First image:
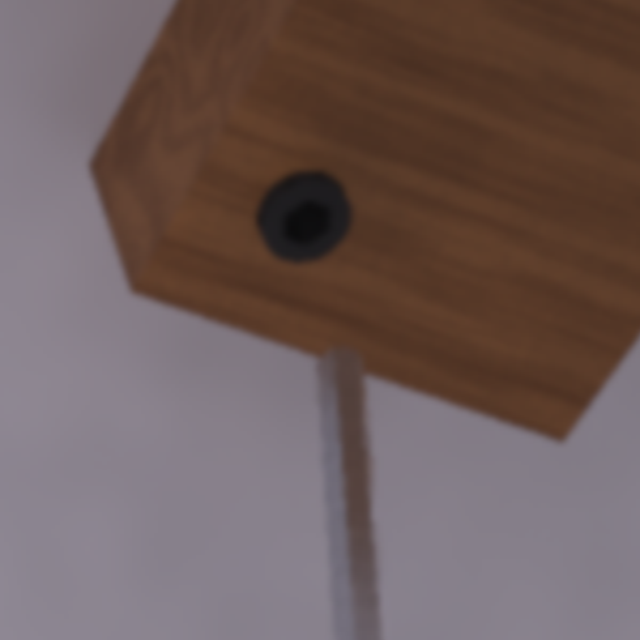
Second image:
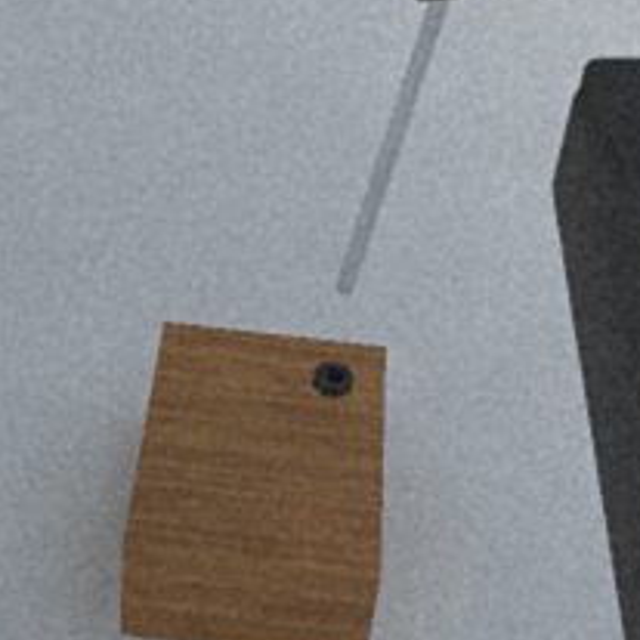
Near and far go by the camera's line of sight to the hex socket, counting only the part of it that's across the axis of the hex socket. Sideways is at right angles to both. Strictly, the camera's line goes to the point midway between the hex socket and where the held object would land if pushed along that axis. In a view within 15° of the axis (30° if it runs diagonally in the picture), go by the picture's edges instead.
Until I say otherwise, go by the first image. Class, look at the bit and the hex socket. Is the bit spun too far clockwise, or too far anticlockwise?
anticlockwise

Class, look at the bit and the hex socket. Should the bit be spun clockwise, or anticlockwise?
clockwise

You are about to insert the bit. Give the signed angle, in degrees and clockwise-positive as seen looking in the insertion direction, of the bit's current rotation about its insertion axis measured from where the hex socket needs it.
-19°

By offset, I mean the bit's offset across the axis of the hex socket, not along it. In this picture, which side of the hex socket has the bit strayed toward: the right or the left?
It has strayed toward the left.

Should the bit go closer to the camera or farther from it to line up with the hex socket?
Closer

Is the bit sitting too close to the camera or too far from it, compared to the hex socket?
Too far

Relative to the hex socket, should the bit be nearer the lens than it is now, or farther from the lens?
Nearer

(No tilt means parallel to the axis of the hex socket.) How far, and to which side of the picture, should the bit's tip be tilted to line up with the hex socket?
9° to the left

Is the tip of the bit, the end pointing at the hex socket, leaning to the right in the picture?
Yes

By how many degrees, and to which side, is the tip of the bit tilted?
9° to the right
